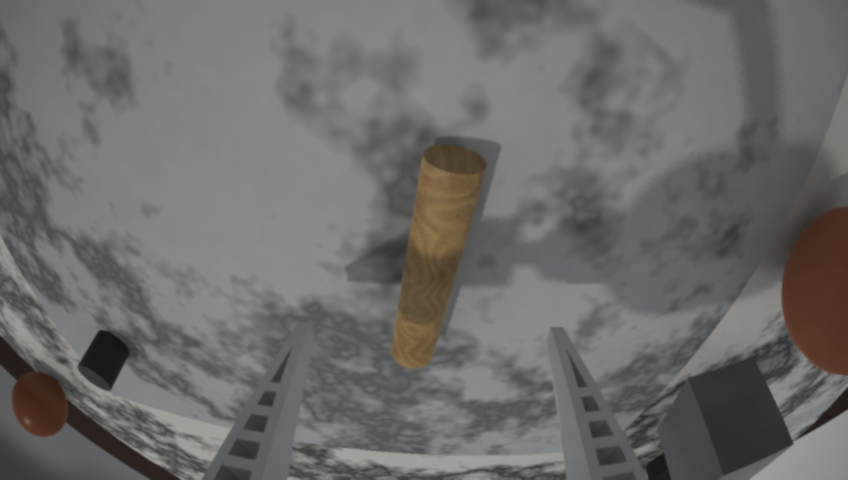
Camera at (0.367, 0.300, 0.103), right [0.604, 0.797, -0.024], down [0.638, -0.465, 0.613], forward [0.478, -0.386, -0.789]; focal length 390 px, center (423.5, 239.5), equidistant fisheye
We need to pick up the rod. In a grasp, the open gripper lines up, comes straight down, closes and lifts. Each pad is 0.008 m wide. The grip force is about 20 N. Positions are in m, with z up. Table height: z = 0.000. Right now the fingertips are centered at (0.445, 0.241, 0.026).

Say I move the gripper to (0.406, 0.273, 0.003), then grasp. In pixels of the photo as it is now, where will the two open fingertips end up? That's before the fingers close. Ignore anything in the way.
(306, 155) and (569, 159)

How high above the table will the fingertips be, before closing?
0.003 m

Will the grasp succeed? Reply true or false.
true

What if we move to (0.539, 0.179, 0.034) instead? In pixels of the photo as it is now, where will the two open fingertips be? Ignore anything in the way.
(369, 469) and (511, 470)

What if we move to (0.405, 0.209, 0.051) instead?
(141, 351) and (383, 380)

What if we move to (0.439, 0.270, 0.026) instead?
(362, 282) and (623, 283)

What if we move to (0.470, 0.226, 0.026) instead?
(335, 377) and (537, 379)

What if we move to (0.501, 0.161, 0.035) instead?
(292, 451) and (444, 462)

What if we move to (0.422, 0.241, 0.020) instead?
(262, 276) and (512, 281)
